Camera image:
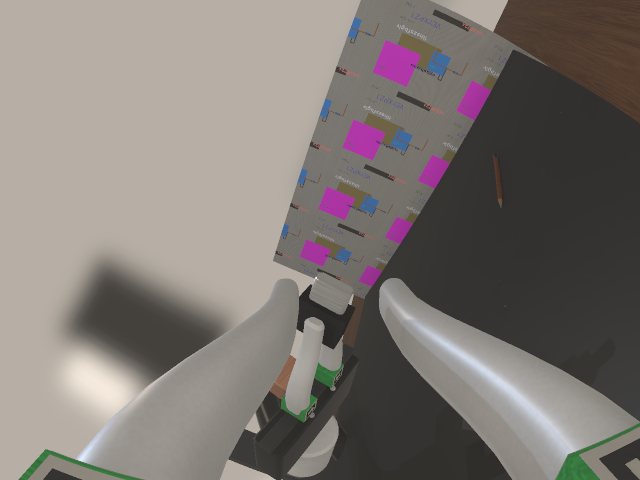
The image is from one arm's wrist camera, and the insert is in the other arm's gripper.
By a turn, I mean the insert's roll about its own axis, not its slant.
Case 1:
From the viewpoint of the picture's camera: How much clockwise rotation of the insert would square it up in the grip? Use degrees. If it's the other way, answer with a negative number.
6
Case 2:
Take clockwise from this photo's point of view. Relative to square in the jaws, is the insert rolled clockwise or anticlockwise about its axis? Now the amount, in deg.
anticlockwise, 6 degrees
